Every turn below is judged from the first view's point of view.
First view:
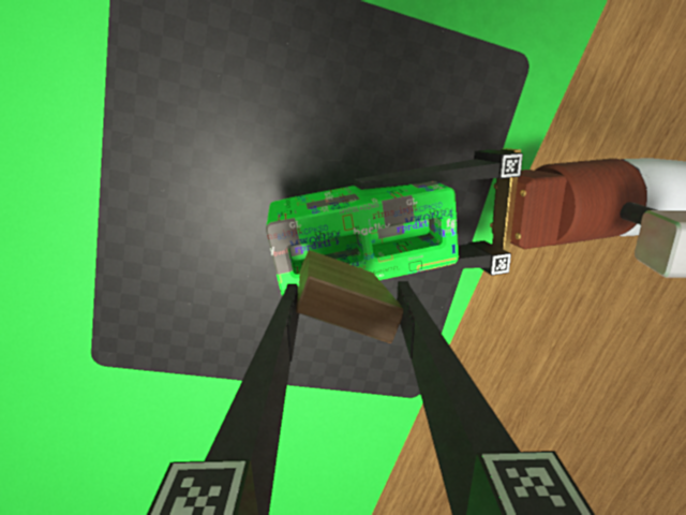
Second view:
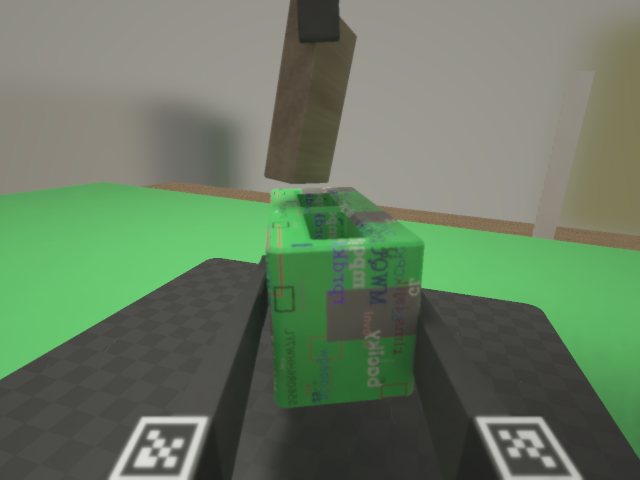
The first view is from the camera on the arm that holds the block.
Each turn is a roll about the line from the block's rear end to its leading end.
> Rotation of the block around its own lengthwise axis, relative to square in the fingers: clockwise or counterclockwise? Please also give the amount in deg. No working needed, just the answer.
clockwise, 22°
